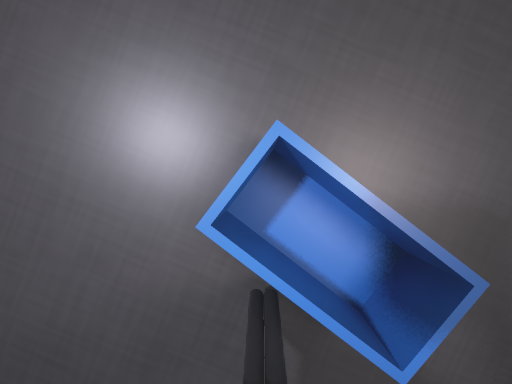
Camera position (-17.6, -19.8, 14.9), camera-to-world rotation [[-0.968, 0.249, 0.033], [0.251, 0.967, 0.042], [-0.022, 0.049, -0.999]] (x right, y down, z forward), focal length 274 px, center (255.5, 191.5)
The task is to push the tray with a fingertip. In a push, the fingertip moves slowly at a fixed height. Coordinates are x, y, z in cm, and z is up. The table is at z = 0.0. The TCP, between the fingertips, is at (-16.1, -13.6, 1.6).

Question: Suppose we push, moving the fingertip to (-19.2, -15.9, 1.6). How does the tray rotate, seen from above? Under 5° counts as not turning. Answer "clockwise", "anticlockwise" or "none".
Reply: none
